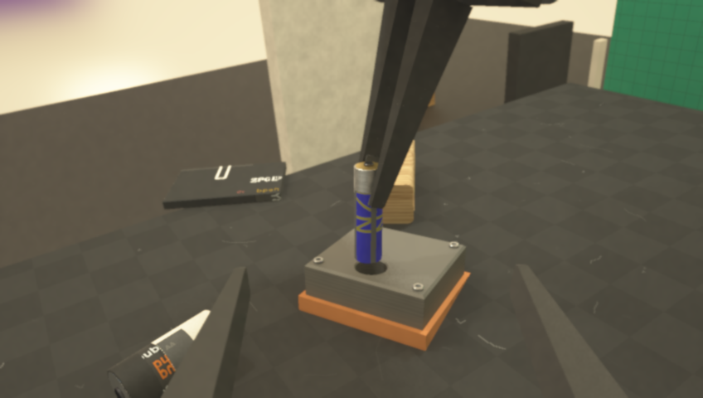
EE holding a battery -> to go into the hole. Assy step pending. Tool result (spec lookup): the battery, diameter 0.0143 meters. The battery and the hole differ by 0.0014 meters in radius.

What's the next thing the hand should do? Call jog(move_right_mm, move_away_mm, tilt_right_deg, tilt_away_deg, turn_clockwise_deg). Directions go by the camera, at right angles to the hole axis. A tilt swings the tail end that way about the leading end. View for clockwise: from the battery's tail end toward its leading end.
jog(1.6, 2.7, 0, -1, 0)

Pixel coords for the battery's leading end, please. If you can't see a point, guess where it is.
(368, 257)

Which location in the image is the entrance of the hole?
(371, 266)

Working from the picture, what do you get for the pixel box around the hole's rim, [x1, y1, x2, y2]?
[355, 258, 387, 274]

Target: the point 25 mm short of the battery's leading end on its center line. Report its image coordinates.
(368, 213)

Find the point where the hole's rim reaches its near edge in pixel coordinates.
(371, 274)

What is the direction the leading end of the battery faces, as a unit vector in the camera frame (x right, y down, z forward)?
[0.01, 0.94, 0.35]

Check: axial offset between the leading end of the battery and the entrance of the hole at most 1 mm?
no

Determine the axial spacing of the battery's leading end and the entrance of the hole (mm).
6.6

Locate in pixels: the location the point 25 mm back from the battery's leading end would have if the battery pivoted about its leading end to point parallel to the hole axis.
(368, 213)

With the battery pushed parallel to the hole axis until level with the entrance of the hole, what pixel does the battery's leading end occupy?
(368, 268)

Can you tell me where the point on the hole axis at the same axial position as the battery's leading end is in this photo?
(371, 255)
